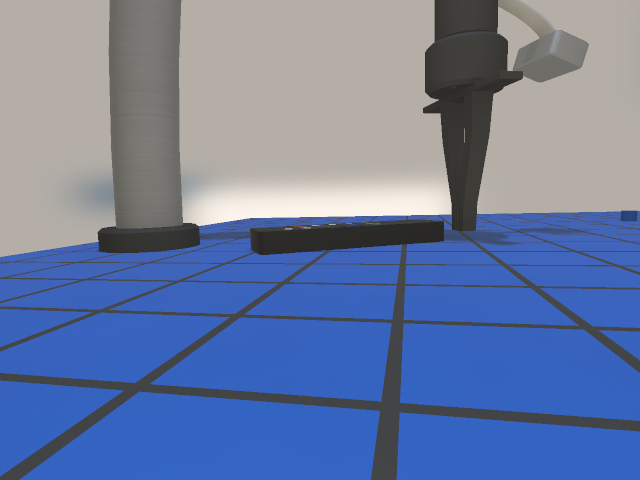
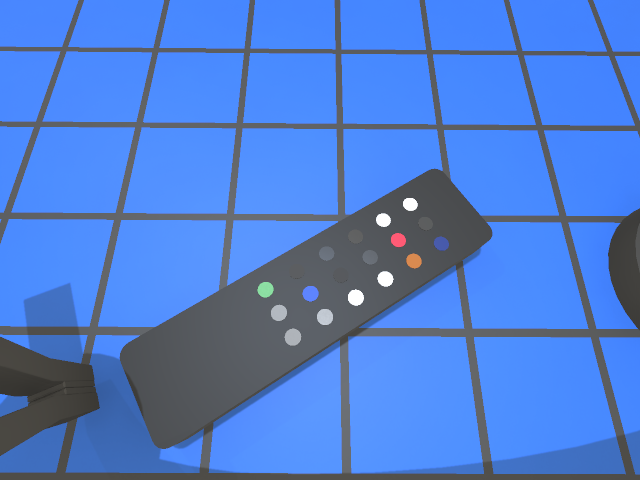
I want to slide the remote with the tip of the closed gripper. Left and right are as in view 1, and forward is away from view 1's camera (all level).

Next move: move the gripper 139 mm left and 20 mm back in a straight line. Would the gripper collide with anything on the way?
Yes
